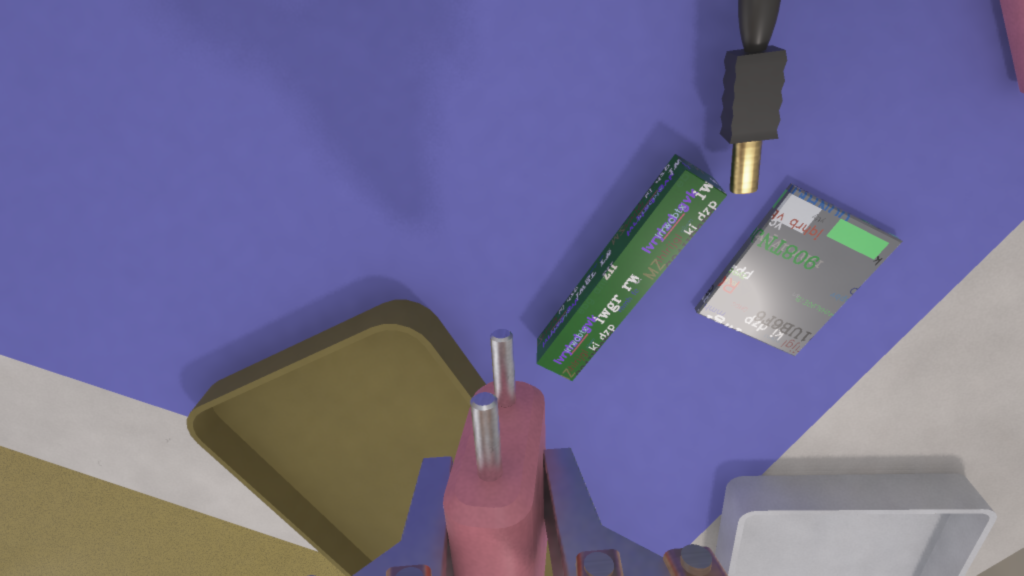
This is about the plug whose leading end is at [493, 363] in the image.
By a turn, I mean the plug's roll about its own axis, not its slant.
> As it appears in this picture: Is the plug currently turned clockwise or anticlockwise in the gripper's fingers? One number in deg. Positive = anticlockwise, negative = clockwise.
-11

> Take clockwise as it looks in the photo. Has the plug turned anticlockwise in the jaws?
no

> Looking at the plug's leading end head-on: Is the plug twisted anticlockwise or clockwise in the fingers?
clockwise

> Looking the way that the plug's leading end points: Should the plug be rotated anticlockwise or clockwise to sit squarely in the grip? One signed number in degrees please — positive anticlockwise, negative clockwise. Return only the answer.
-11

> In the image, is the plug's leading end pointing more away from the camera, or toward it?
toward
